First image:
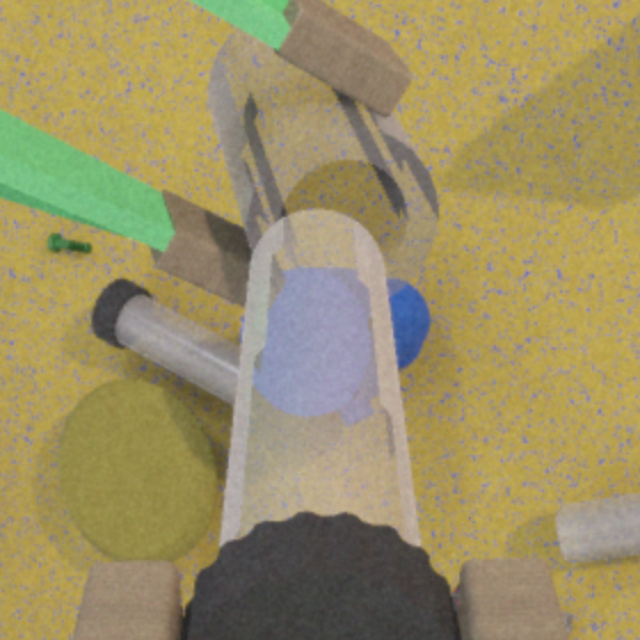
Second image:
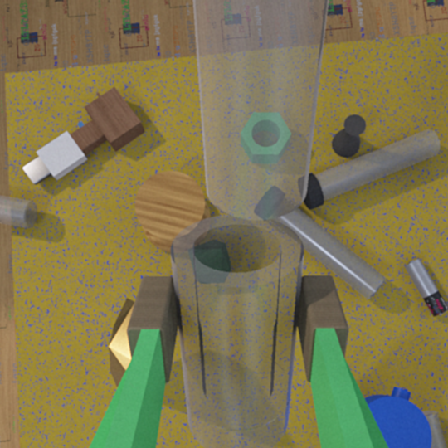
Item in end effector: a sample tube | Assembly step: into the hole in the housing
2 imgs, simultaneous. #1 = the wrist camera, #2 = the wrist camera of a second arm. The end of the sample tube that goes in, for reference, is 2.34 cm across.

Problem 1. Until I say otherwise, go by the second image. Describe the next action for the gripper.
Swing the sample tube's rear end 11° to the far side, pivoting on its tip. Move the sample tube 5 mm left and 7 mm to the far side. Then push it straight in.
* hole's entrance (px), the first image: (344, 223)
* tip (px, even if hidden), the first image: (317, 274)
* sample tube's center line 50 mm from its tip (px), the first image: (318, 393)
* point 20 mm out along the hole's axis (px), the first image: (364, 270)
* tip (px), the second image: (256, 191)
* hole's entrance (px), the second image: (237, 246)
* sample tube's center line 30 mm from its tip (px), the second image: (259, 62)
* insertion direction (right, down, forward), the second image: [0.00, 0.78, 0.63]
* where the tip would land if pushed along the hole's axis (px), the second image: (254, 261)
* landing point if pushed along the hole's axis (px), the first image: (299, 227)
